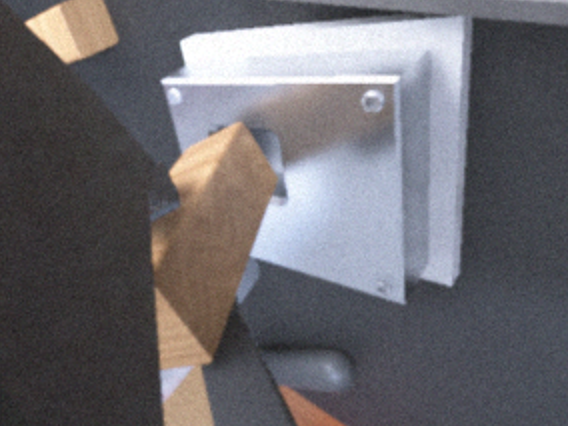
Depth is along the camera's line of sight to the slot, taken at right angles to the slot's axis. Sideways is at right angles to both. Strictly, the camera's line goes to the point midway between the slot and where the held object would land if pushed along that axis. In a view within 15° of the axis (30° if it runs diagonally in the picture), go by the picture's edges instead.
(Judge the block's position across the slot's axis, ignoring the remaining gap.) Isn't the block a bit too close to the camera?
Yes
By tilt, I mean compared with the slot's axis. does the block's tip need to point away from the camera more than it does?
no
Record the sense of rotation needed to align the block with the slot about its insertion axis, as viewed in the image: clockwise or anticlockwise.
clockwise
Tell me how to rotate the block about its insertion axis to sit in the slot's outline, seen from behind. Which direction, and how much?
Clockwise, 21 degrees
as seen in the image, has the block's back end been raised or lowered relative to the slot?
it's been lowered.
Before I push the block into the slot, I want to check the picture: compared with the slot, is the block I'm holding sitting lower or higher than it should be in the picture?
higher
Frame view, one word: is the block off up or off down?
up
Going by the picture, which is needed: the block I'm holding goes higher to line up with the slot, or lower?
lower
